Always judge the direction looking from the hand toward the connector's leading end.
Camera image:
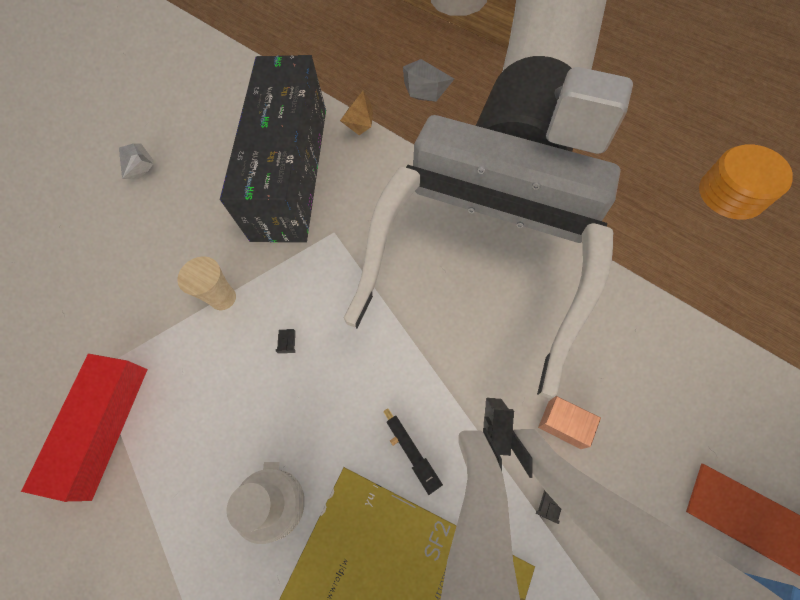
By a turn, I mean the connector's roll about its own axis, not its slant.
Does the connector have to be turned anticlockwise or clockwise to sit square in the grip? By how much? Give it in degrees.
Anticlockwise, 6°
